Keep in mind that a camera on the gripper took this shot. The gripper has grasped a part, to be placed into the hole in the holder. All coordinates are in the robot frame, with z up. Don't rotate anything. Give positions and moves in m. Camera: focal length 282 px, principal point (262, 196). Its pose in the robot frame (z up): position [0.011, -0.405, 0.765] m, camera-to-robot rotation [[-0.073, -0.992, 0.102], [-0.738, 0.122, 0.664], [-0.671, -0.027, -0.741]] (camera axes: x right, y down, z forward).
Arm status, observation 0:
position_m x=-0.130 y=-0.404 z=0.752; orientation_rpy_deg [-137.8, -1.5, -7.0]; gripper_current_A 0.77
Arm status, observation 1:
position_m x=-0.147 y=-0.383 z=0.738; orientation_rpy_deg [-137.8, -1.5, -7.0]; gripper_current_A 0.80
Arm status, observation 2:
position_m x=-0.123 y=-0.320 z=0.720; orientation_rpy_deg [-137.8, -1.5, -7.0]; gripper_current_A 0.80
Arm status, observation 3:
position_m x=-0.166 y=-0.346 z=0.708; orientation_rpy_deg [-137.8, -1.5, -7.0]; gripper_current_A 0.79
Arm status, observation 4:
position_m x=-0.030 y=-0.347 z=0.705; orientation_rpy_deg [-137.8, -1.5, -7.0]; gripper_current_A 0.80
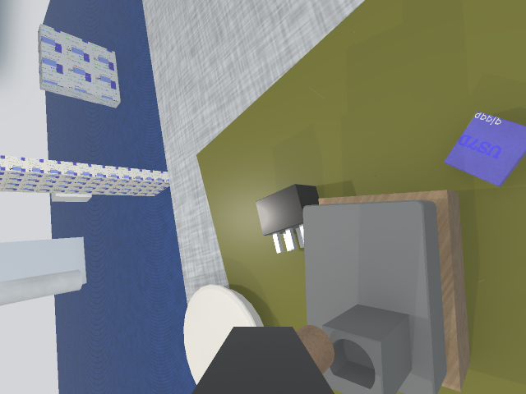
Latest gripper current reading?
0.80 A

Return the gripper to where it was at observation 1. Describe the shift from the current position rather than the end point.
x=-0.117 y=-0.036 z=0.033

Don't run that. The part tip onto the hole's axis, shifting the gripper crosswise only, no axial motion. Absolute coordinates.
x=-0.036 y=-0.356 z=0.705

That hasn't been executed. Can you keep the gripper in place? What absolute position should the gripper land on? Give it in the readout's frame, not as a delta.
x=-0.030 y=-0.347 z=0.705
